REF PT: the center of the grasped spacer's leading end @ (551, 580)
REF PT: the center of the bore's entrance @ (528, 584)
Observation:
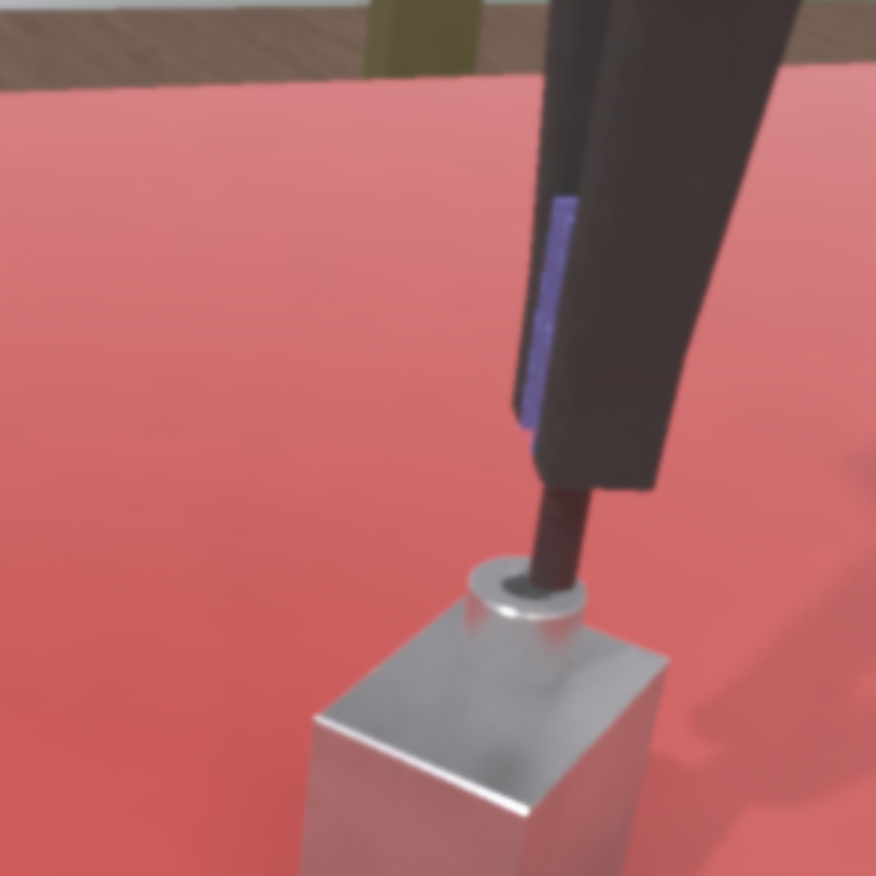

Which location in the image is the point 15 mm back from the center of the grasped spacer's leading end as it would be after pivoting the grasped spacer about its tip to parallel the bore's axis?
(566, 493)
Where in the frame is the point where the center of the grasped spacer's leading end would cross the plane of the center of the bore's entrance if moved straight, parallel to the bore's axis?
(547, 606)
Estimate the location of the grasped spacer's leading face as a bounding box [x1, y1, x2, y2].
[527, 567, 576, 592]
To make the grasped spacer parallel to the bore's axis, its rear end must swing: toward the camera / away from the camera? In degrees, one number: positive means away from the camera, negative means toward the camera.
0
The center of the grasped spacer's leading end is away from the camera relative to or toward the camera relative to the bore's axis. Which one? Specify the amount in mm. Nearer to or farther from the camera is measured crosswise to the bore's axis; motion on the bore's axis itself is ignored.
Toward, 5.8 mm
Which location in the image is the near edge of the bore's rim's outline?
(526, 597)
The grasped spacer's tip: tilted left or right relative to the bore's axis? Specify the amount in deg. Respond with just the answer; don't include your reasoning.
0°
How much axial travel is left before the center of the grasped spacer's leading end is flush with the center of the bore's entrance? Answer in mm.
4.8 mm
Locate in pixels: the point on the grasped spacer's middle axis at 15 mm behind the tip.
(566, 493)
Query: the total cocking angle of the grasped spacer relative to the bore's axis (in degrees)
0°
